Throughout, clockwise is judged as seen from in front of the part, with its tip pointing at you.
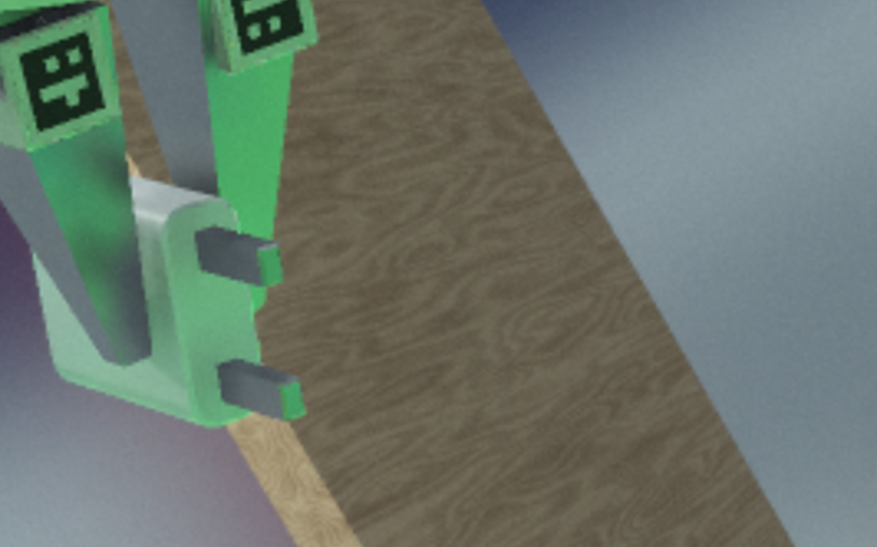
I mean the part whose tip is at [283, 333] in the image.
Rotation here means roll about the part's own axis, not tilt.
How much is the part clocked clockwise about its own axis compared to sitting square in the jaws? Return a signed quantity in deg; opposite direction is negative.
5
